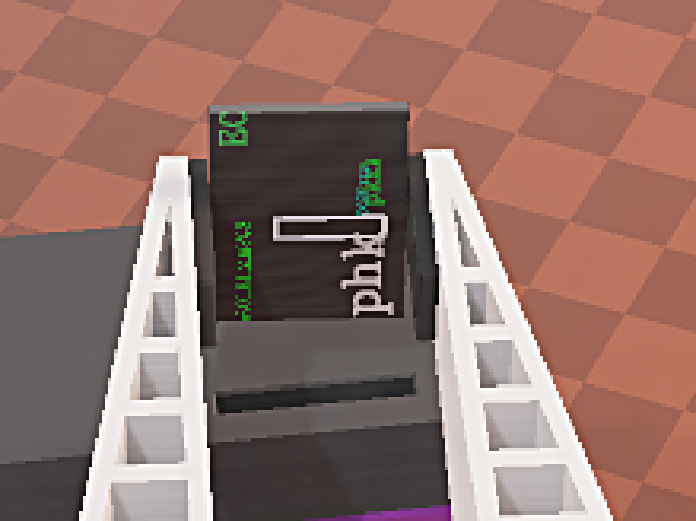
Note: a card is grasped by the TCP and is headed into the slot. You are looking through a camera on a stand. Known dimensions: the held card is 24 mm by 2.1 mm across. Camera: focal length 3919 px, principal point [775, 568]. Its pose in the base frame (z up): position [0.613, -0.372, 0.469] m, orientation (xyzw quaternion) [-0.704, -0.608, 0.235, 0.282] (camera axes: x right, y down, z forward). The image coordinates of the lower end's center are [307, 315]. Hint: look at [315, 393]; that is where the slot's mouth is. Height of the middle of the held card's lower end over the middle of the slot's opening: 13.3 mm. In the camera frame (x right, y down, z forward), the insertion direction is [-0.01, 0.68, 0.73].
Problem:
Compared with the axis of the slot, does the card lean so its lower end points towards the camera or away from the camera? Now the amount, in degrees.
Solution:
Towards, 4°
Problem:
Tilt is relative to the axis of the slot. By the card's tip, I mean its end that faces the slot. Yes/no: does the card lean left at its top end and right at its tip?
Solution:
no
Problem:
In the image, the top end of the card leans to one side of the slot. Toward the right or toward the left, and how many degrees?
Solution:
Toward the right, 5°
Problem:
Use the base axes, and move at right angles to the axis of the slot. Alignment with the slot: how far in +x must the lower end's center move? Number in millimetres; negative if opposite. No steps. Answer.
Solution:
0.5
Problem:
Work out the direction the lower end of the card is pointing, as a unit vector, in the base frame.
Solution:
[0.07, -0.09, -0.99]
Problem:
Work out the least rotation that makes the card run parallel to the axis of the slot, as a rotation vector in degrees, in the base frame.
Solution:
[5, 4, 0]
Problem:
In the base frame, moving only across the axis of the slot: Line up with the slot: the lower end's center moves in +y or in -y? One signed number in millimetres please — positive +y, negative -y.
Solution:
0.0
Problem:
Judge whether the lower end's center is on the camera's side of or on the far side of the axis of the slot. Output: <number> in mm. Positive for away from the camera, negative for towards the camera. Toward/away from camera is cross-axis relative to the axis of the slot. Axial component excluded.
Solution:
0.5
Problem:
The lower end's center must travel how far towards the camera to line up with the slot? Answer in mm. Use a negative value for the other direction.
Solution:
0.5
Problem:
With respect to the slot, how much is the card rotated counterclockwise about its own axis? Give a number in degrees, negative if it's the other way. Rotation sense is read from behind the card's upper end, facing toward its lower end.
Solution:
0
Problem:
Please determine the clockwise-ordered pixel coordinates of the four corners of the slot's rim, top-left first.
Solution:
[215, 393], [412, 374], [414, 393], [216, 412]
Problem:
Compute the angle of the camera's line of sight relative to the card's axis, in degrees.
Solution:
52°
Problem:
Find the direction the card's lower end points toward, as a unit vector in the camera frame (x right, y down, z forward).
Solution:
[-0.09, 0.74, 0.67]
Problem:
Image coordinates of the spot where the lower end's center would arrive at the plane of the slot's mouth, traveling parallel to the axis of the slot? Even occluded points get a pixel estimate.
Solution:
[315, 390]
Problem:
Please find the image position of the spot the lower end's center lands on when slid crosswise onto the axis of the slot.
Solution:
[307, 317]
